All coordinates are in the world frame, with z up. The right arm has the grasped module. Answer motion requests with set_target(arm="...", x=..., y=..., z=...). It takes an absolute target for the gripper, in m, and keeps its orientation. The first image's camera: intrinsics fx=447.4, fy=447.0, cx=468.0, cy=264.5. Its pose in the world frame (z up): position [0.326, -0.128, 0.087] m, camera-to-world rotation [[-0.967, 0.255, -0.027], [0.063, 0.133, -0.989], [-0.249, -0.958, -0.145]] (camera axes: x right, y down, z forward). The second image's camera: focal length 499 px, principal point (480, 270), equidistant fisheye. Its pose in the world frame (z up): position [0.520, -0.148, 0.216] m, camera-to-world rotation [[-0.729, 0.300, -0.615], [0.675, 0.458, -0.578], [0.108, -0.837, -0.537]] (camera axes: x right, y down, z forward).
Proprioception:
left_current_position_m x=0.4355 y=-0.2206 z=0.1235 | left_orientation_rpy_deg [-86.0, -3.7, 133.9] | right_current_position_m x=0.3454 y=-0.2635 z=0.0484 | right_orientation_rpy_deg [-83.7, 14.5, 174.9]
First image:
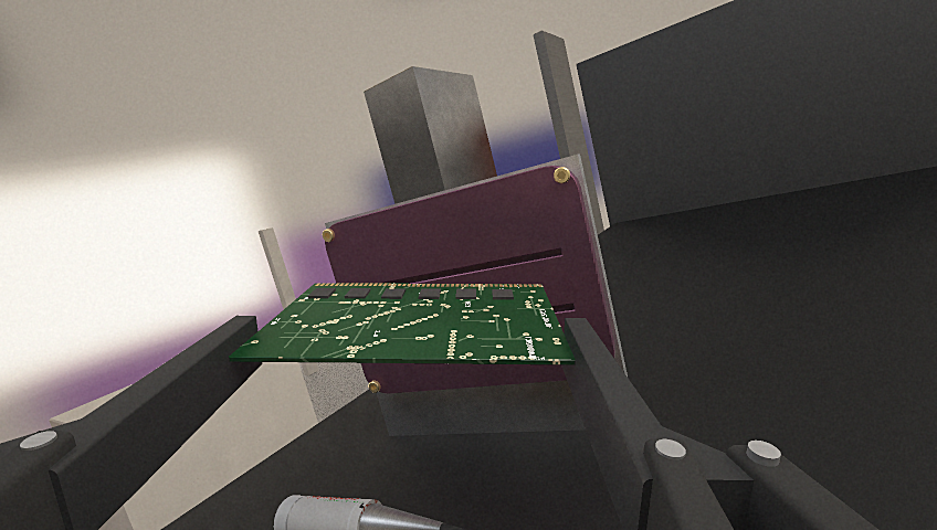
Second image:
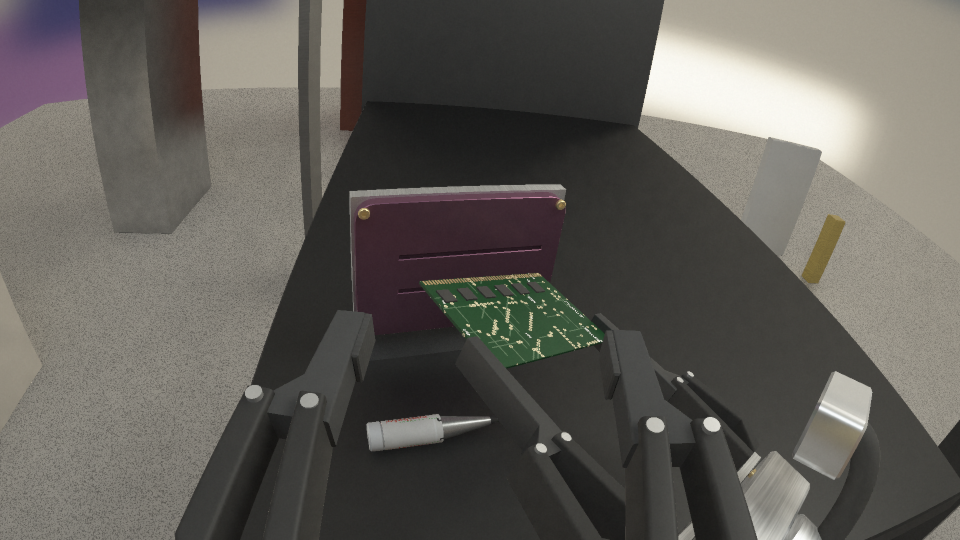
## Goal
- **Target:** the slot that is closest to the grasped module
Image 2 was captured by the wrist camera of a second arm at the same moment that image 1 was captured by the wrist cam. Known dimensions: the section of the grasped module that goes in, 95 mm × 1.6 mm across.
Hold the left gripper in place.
set_target(arm="left", x=0.4355, y=-0.2206, z=0.1235)

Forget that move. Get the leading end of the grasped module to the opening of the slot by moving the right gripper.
set_target(arm="right", x=0.3294, y=-0.2910, z=0.0463)

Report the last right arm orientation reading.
[-83.7, 14.5, 174.9]
